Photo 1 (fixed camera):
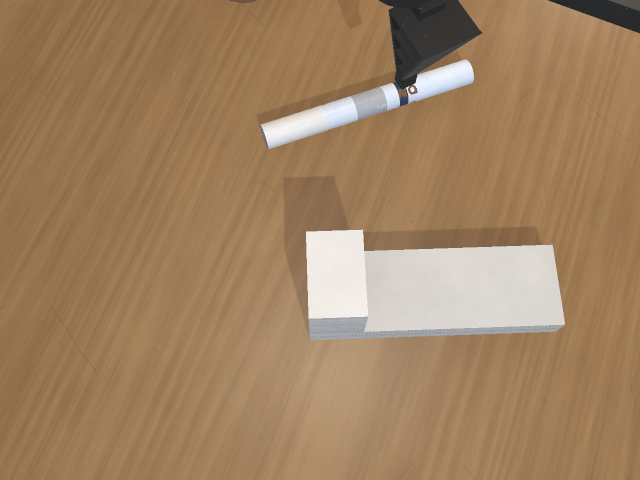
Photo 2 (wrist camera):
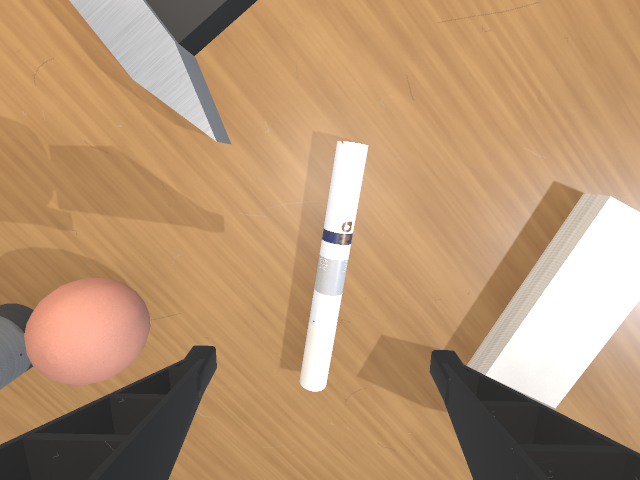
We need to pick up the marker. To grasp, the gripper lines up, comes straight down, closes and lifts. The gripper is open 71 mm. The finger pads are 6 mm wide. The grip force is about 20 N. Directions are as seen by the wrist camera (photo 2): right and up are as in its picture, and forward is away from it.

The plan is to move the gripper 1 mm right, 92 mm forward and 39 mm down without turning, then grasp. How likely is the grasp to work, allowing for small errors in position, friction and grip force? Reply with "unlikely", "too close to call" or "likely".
likely
